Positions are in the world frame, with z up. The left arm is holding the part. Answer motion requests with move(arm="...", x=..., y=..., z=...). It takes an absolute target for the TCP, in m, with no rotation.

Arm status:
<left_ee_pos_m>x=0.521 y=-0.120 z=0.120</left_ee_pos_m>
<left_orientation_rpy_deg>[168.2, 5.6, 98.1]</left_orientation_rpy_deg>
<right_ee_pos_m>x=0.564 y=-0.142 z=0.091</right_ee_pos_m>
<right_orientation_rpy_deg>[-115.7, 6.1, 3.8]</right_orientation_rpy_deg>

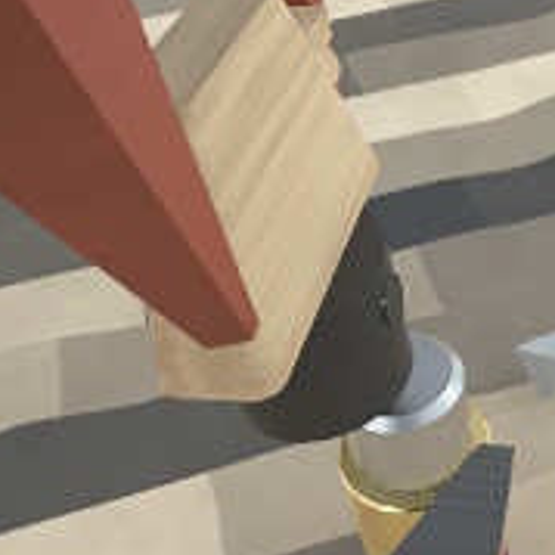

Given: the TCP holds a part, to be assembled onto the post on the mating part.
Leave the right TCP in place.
move(arm="right", x=0.564, y=-0.142, z=0.091)
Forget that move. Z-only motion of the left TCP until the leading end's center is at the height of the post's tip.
move(arm="left", x=0.521, y=-0.120, z=0.108)
